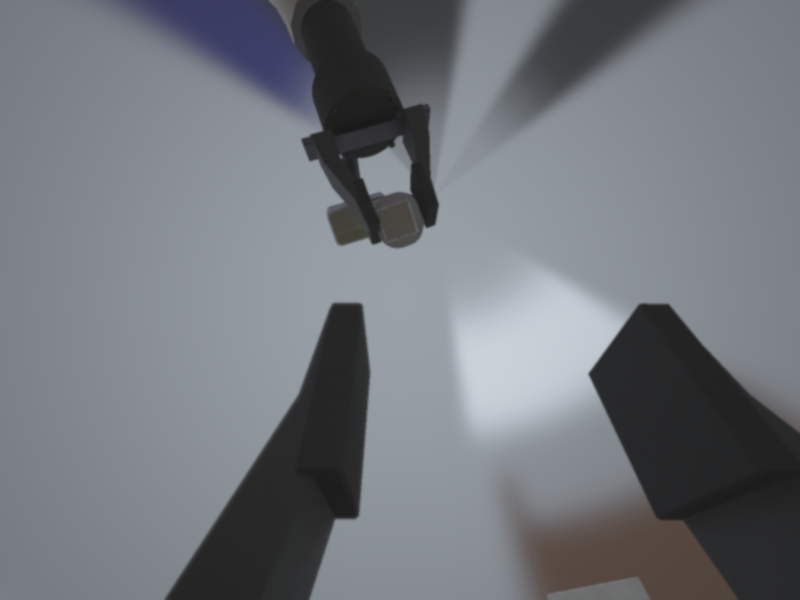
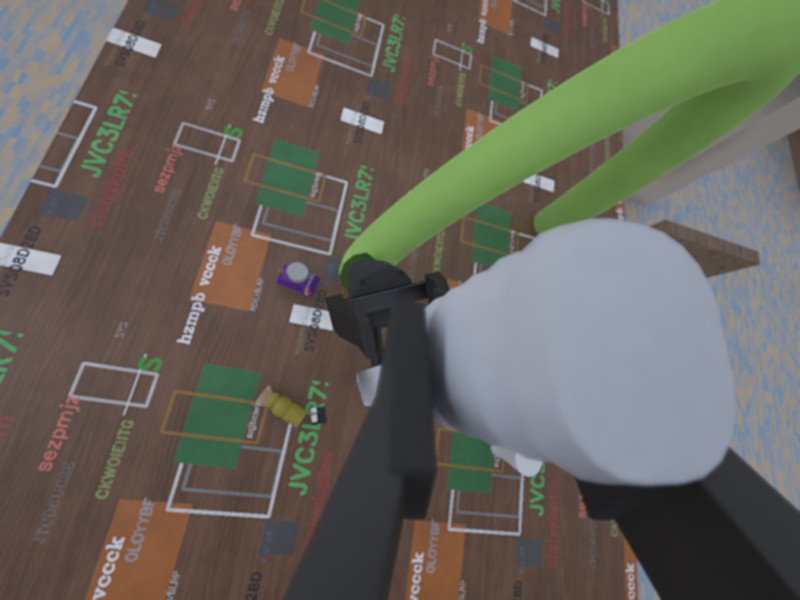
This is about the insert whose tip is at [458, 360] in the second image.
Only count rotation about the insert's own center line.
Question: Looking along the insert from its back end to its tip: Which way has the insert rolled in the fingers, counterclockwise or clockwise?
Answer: Clockwise
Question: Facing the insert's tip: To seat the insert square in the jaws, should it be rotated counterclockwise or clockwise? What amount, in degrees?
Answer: Clockwise, 2.3 degrees
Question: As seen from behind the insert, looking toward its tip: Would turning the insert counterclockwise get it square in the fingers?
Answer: Yes
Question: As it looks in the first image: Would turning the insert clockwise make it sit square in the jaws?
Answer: Yes
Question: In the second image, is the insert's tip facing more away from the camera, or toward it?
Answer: Away
